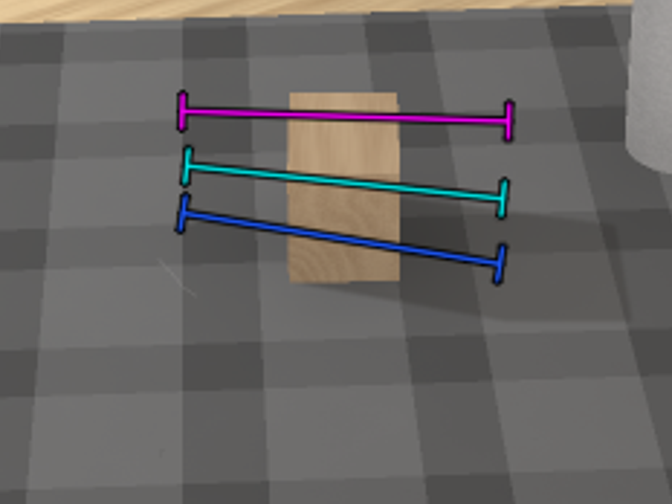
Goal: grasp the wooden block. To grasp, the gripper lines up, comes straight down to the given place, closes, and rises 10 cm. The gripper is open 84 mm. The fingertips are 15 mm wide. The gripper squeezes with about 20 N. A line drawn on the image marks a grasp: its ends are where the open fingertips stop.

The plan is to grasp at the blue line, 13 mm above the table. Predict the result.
It's held firmly, and lifts cleanly.
